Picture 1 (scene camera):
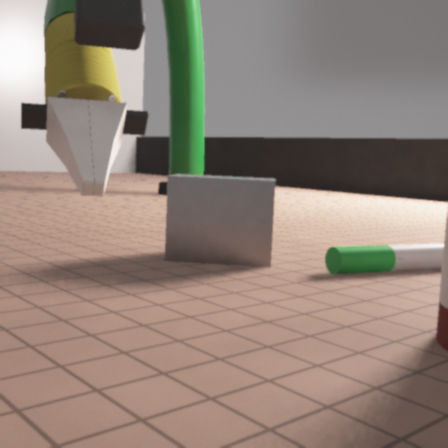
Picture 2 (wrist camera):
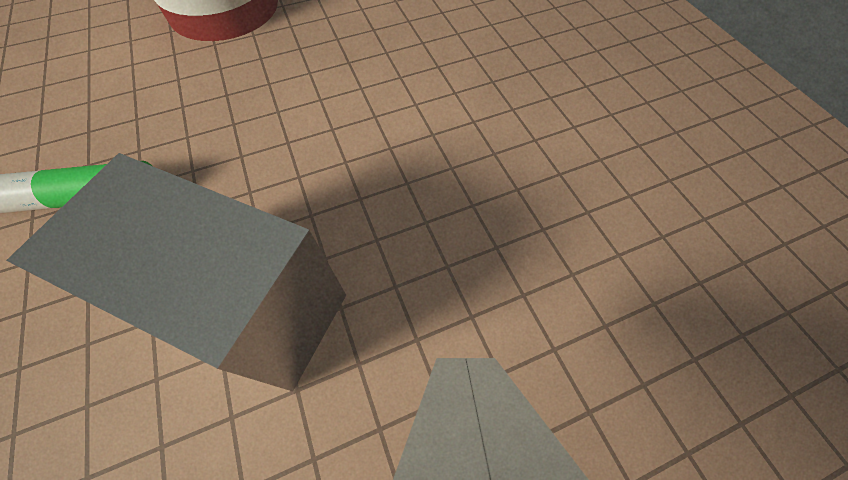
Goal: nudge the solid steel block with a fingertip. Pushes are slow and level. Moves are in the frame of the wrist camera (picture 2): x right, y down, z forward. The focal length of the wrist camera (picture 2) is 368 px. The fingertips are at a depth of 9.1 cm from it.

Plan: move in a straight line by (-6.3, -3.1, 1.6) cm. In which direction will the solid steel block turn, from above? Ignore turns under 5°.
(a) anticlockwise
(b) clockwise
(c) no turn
a

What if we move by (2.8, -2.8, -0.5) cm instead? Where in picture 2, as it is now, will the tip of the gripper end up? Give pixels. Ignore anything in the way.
(587, 263)
